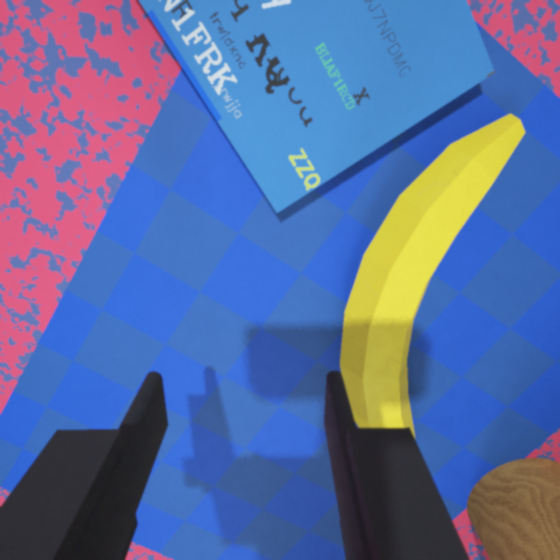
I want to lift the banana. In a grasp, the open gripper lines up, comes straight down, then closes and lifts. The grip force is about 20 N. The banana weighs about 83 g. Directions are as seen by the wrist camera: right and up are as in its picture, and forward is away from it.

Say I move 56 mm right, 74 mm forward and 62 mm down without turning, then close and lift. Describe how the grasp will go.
A finger catches its edge, and pushes it aside.
